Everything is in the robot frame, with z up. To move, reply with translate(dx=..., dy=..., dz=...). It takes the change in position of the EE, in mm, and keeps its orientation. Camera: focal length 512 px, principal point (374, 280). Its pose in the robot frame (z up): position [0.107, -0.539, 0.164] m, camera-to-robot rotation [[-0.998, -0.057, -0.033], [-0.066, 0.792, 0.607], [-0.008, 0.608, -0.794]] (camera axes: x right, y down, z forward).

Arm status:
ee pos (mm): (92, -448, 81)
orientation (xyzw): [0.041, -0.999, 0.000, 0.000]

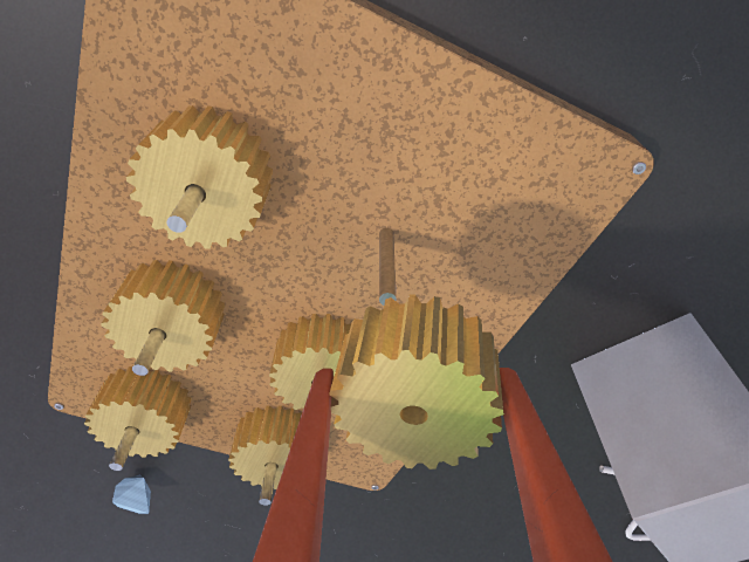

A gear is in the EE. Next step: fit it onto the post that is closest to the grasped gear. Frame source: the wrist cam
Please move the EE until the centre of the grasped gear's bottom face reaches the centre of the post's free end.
translate(dx=7, dy=3, dz=-25)

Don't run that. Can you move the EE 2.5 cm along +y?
translate(dx=0, dy=25, dz=0)
